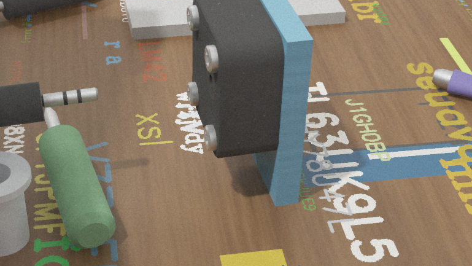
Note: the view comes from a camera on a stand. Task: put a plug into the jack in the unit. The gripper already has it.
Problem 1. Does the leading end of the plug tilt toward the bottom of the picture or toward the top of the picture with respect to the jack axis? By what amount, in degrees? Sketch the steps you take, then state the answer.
Leading end at (97, 93)
20 mm back along its center line: (17, 104)
If it were straight, that would be at (16, 103)
The difference has a component of 1.4 px toward the bottom of the picture
At about 4.0 px/mm, that's 1.4 / 4.0 = 0.4 mm
Its rear end leans asin(0.4 / 20) = 1° that way, so its leading end points toward the top of the picture
So: Up, 1 deg

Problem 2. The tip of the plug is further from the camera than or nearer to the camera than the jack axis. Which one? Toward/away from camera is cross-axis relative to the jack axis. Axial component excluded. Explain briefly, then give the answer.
Leading end at (97, 93), jack at (211, 81)
Gap along the axis ≈ 27.3 mm
Pushed straight in, it lands at (202, 82)
Its miss has a component of 9.2 px further from the camera
Scale that way ≈ 0.76 px/mm
Offset = 9.2 / 0.76 = 12.1 mm
So: Further

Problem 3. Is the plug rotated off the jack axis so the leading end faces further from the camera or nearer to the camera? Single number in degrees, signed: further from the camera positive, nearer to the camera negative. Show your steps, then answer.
If it were straight, the plug would be seen about 86° from end-on
It's seen about 88° from end-on
Its rear end leans 88 - 86 = 2° further from the camera, so its leading end points nearer to the camera
So: -2
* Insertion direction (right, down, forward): [0.95, -0.12, 0.29]
